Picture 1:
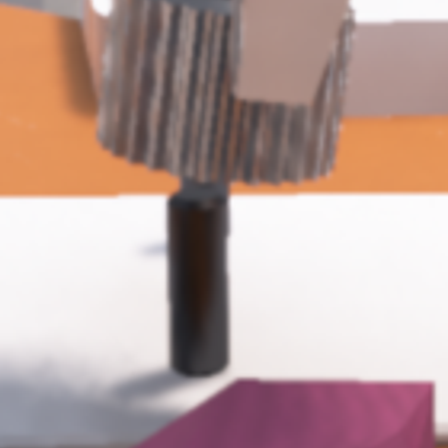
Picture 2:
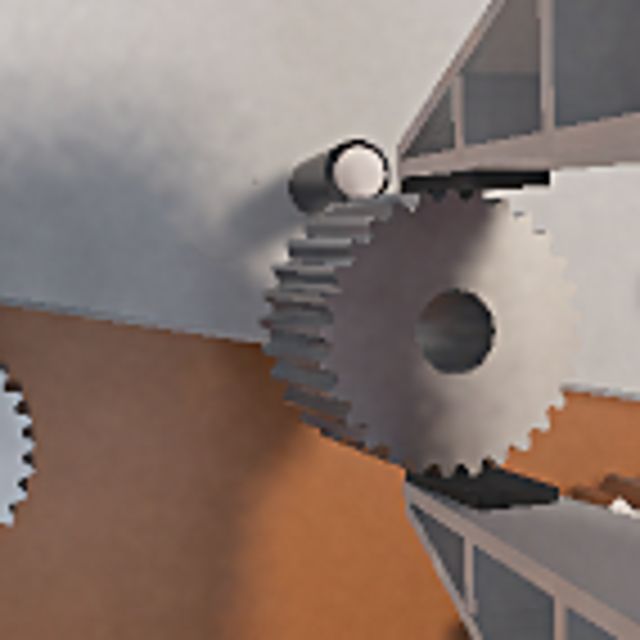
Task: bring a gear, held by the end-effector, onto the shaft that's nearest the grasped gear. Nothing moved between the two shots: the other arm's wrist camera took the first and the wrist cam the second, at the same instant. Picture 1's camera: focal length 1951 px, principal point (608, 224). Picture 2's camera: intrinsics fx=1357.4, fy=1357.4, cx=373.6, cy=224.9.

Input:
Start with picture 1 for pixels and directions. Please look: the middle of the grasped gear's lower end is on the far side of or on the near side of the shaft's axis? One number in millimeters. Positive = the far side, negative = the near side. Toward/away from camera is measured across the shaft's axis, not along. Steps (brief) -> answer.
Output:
Picture 1: leading end at (216, 151), shaft at (196, 193)
Picture 2: leading end at (382, 321), shaft at (359, 172)
Let g be the gap along the axis, d the offset away from picture 1's camera, and s the offset to the right in picture 1
s ≈ 2.3 mm
In picture 1 it looks 4.6 mm out along the axis: 0.96 g + 0.27 d = 4.6
In picture 2 it looks 15.2 mm across the axis (down is positive): -0.89 d + 0.46 s = 15.2
Solving: g = 9.3 mm, d = -15.9 mm
=> -15.9
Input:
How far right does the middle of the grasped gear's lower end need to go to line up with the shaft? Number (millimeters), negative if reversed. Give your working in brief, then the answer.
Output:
Leading end at (216, 151), shaft at (196, 193)
Gap along the axis ≈ 9.2 mm
Pushed straight on, it lands at (217, 231)
Its miss has a component of 20.6 px right
Scale that way ≈ 8.8 px/mm
Offset = 20.6 / 8.8 = 2.3 mm
=> -2.3
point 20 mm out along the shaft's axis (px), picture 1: (193, 28)
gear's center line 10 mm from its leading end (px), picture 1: (227, 63)
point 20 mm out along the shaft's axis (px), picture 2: (409, 155)
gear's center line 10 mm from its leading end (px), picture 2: (421, 327)
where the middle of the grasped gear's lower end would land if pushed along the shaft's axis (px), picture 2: (360, 319)
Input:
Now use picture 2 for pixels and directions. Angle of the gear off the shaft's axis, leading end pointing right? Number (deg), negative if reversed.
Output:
-7
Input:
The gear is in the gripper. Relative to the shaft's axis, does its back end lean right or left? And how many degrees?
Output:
7 degrees right
